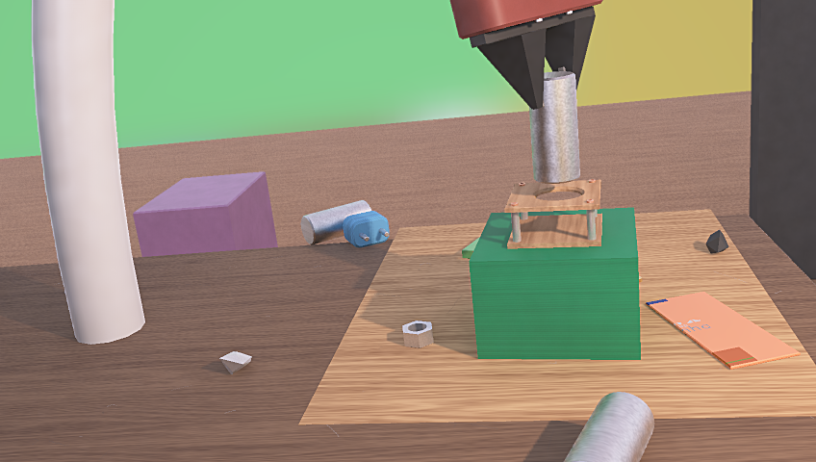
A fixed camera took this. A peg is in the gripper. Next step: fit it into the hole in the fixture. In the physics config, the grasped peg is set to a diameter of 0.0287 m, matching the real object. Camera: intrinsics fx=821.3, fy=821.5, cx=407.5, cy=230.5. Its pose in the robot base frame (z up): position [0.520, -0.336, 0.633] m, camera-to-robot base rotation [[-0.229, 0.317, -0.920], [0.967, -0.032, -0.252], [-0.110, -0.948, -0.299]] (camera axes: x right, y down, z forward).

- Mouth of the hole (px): (558, 193)
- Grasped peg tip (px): (556, 178)
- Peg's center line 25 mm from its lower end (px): (554, 139)
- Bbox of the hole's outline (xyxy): [534, 186, 582, 199]
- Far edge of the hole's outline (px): (558, 187)
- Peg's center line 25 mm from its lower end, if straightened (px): (554, 139)
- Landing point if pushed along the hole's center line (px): (557, 193)
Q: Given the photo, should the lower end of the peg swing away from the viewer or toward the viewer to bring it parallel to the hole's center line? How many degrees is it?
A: 0°
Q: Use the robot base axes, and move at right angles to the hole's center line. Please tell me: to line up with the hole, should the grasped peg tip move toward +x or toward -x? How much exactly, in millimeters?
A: Hard to tell from this view: somewhere between 3.0 mm -x and 7.0 mm +x. A closer look or another angle would help.
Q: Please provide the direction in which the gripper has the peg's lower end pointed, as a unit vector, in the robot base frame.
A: [0.00, 0.00, -1.00]
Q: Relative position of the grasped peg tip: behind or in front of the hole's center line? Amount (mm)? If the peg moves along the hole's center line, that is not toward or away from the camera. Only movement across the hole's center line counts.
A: Hard to tell from this view: somewhere between 8.0 mm in front and 3.0 mm behind. A closer look or another angle would help.
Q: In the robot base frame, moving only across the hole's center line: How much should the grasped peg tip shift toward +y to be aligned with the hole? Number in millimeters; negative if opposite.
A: 0.3
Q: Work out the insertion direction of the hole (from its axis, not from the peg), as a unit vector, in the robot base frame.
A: [0.00, 0.00, -1.00]
